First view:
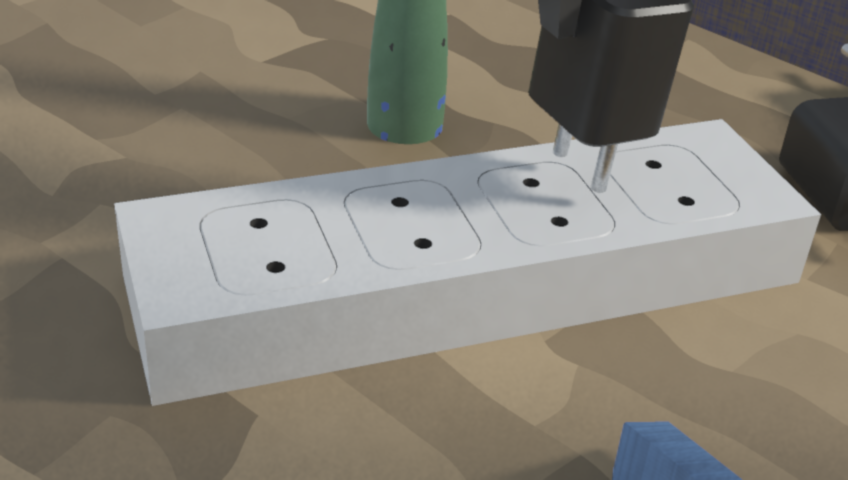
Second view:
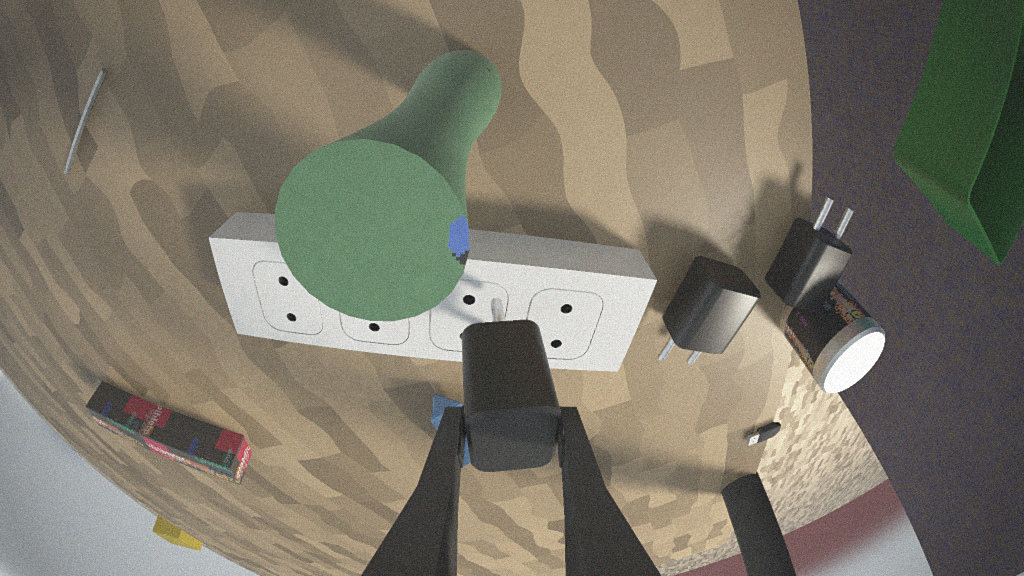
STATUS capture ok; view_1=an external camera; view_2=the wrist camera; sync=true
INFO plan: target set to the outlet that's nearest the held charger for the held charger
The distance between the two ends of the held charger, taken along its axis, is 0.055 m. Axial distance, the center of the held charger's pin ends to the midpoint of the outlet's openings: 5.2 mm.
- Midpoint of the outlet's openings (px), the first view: (545, 201)
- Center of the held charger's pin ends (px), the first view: (578, 171)
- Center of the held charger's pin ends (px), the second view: (496, 321)
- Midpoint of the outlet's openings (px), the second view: (467, 318)
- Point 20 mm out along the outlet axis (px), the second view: (464, 354)
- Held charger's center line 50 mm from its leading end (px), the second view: (511, 430)
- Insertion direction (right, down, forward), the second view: [-0.04, -0.58, 0.81]
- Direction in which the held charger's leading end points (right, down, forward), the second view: [-0.11, -0.58, 0.81]
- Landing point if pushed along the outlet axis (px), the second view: (496, 313)
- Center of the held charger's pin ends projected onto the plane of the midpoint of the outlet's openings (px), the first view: (575, 187)
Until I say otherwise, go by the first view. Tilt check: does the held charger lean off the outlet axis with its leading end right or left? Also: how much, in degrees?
Left, 4 degrees
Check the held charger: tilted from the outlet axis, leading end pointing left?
Yes
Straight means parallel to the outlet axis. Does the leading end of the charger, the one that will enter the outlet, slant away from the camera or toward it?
toward
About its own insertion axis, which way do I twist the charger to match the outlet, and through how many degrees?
Clockwise, through 8 degrees.
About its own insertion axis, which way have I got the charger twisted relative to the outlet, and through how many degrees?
Counterclockwise, through 8 degrees.
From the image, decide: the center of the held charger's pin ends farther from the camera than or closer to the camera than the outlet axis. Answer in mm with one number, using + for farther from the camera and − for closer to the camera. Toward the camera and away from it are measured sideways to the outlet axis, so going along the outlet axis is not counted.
9
